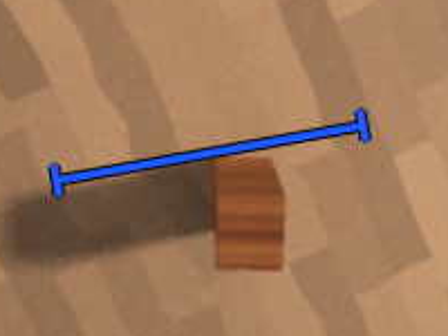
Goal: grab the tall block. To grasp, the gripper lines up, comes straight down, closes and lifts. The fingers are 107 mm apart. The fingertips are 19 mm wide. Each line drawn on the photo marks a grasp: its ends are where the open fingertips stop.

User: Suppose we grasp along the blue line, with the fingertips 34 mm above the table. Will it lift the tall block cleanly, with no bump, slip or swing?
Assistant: No
